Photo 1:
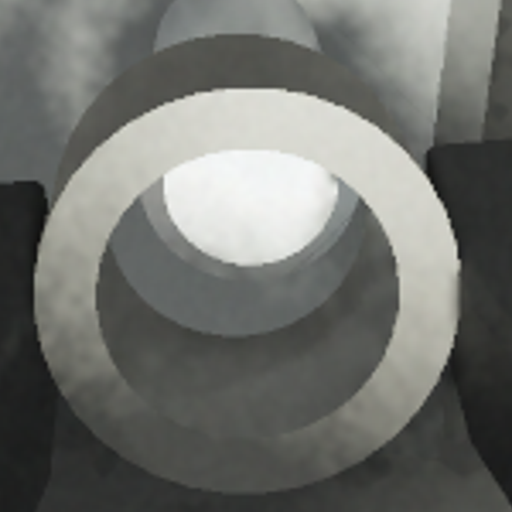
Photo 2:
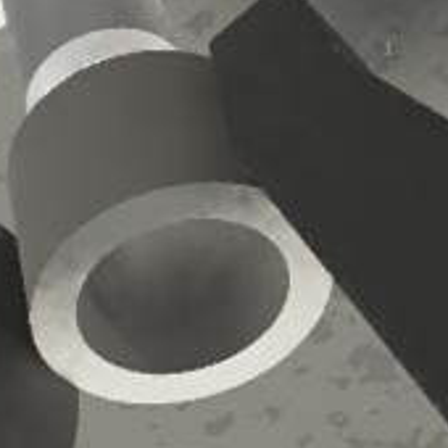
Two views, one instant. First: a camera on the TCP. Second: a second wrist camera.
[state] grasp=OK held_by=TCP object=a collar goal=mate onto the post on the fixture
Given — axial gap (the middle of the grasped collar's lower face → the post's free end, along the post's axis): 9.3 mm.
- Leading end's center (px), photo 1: (236, 213)
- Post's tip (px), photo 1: (251, 180)
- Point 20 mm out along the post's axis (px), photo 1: (260, 256)
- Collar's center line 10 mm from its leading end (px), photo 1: (242, 255)
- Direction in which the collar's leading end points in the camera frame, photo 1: [-0.03, -0.27, 0.96]
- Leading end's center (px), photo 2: (142, 161)
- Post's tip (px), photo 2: (113, 111)
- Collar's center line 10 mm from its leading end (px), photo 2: (163, 231)
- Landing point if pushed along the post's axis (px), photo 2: (124, 103)
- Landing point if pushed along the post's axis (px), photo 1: (233, 181)

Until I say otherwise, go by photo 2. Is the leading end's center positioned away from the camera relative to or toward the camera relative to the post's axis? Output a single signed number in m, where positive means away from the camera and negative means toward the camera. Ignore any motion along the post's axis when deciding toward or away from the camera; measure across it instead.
-0.0005

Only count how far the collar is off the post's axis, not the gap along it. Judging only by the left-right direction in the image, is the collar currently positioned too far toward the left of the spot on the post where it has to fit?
No

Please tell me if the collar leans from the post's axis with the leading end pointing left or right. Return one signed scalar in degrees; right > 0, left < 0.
1
